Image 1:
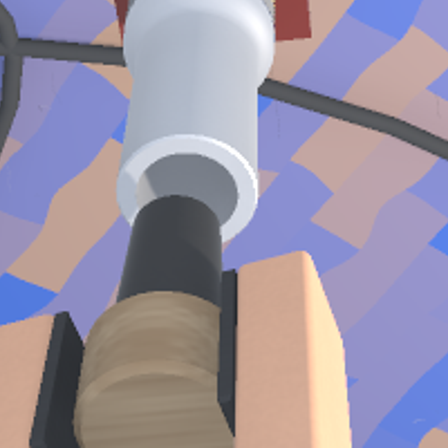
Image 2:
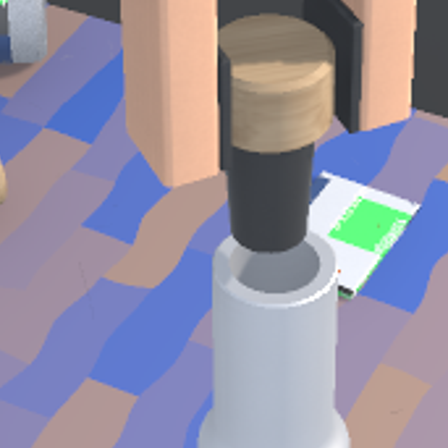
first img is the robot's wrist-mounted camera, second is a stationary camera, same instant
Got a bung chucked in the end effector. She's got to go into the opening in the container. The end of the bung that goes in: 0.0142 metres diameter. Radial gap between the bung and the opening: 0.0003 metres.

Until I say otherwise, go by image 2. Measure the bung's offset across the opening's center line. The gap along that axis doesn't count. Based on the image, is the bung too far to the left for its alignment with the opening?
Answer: Yes
